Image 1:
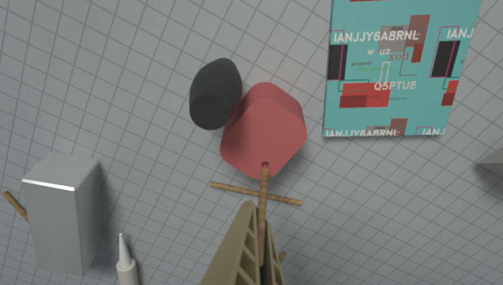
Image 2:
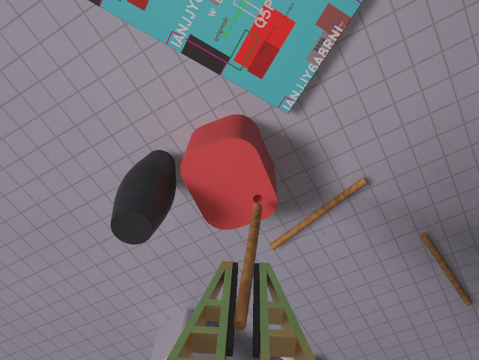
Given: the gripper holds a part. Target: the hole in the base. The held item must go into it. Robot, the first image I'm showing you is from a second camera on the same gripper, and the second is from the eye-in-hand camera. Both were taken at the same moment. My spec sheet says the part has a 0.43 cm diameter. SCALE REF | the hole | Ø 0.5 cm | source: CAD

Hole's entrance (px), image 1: [265, 164]
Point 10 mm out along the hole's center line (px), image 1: [265, 174]
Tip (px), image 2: [257, 206]
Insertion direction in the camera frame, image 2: [0.04, -0.50, 0.86]
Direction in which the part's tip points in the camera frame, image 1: [0.08, -0.43, 0.90]
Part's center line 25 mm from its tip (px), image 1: [263, 196]

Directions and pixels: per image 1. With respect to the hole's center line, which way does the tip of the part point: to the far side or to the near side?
Far side
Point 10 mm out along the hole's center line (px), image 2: [258, 210]
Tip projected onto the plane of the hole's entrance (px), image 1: [265, 164]
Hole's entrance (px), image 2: [257, 198]
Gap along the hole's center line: 6.9 mm

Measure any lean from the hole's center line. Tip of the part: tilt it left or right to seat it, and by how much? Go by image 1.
Left by 2.3°

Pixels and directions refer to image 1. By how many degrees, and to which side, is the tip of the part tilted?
2.3° to the right
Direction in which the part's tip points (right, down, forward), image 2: [0.13, -0.50, 0.86]
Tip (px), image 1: [265, 171]
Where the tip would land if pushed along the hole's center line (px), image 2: [257, 198]
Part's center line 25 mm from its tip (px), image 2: [252, 239]

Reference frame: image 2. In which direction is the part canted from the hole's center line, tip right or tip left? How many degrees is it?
5.0 degrees right

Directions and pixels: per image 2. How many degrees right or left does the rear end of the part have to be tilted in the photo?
5.0° right.
